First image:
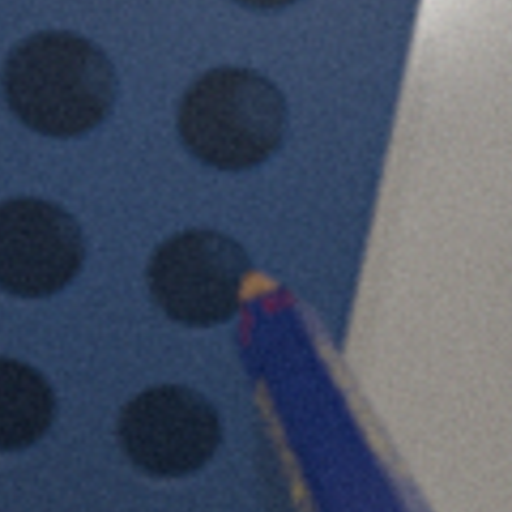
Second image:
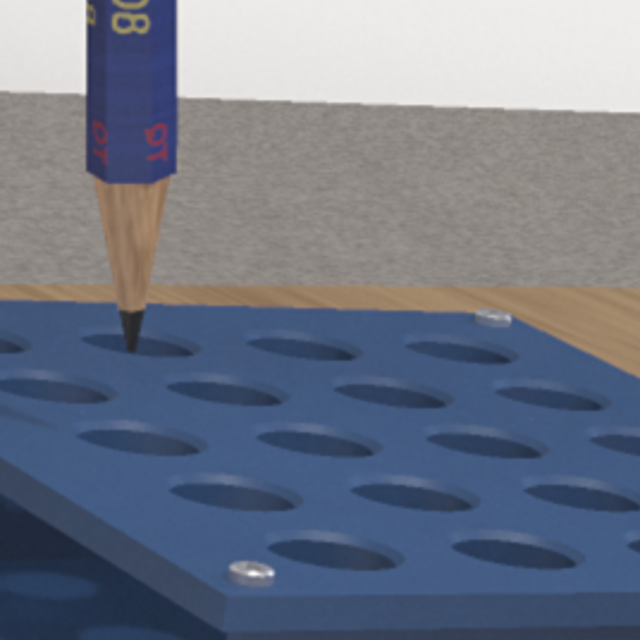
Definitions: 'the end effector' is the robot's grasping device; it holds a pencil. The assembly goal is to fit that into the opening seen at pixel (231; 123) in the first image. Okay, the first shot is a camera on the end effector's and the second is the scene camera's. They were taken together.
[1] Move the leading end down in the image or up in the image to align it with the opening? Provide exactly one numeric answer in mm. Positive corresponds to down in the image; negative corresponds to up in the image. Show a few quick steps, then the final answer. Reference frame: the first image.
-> Leading end at (249, 272), opening at (231, 123)
Gap along the axis ≈ 11.4 mm
Pushed straight in, it lands at (253, 247)
Its miss has a component of 124.5 px down in the image
Scale that way ≈ 7.36 px/mm
Offset = 124.5 / 7.36 = 16.9 mm
So: -16.9
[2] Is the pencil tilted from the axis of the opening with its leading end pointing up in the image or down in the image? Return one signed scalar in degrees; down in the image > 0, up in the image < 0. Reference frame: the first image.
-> 0
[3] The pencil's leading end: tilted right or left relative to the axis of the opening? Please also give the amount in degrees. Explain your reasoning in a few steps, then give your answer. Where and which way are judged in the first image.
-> Leading end at (249, 272)
50 mm back along its center line: (325, 429)
If it were straight, that would be at (223, 436)
The difference has a component of 101.8 px right
At about 11.05 px/mm, that's 101.8 / 11.05 = 9.2 mm
Its rear end leans asin(9.2 / 50) = 11° that way, so its leading end points left
So: Left, 11°
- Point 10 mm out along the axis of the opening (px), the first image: (227, 138)
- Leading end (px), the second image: (131, 351)
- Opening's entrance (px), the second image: (233, 492)
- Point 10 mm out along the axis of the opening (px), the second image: (247, 402)
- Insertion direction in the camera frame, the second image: [-0.17, 0.98, 0.13]
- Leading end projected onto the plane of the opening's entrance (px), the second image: (116, 452)
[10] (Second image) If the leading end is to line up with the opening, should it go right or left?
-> Right
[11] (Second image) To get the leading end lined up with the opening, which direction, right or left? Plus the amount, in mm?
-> Right, 13.0 mm
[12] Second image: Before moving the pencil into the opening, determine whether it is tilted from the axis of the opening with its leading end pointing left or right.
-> Right
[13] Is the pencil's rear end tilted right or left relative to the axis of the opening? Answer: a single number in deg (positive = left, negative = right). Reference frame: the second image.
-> +8
